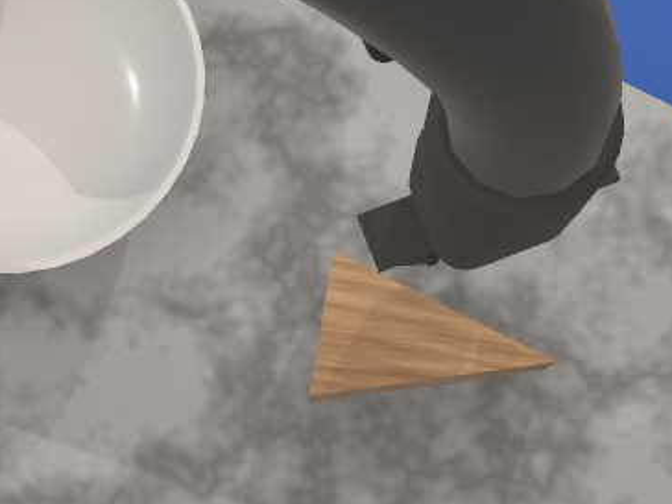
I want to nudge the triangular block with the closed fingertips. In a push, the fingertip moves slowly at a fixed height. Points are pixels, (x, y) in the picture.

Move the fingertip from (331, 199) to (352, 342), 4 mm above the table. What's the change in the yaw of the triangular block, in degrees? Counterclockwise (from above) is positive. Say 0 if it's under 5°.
32

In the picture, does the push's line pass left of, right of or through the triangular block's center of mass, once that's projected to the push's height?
Left of it

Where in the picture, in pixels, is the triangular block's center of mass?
(397, 340)

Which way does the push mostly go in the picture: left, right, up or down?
down
